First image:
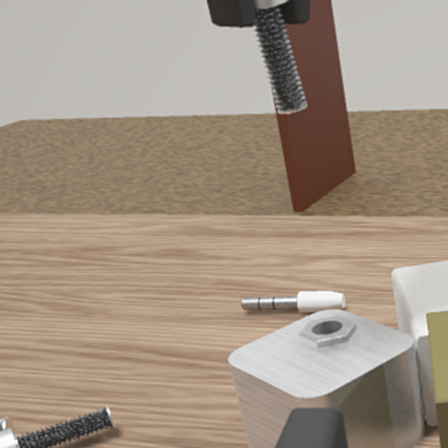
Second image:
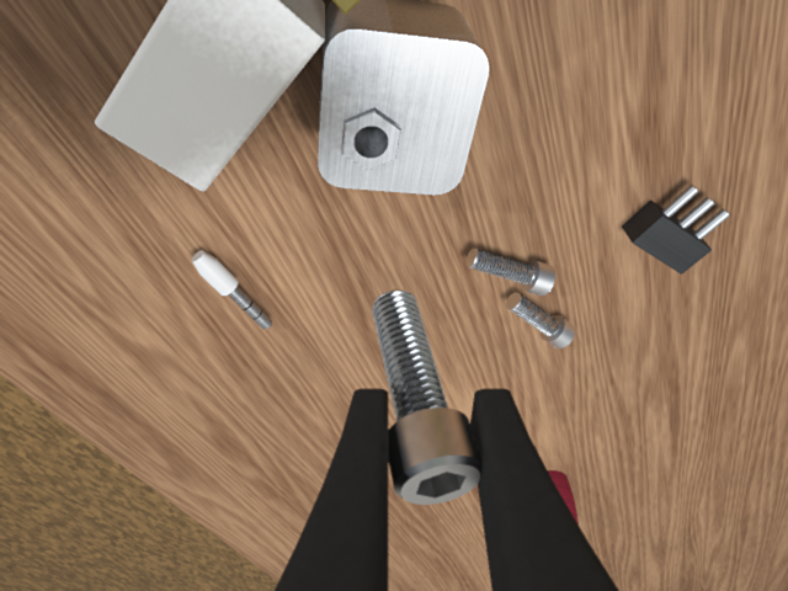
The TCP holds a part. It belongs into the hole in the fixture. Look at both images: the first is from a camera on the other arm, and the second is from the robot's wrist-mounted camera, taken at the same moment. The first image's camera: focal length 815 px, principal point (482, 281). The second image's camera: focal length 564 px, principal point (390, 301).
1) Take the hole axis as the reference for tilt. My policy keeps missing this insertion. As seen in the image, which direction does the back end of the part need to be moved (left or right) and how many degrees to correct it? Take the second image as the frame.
Left, 5.3 degrees
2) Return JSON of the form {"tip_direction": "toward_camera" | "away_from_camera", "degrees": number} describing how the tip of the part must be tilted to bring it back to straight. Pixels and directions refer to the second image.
{"tip_direction": "away_from_camera", "degrees": 3.4}
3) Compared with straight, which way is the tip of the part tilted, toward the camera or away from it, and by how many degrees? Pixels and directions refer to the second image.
Toward the camera, 3.4°
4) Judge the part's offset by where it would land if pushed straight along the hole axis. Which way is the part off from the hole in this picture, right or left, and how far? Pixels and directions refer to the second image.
Right, 1 mm
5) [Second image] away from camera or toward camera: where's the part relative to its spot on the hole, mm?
toward camera, 2 mm
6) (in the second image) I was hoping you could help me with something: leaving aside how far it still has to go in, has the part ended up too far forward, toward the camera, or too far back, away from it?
forward
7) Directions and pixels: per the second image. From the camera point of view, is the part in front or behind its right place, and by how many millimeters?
In front, 2 mm
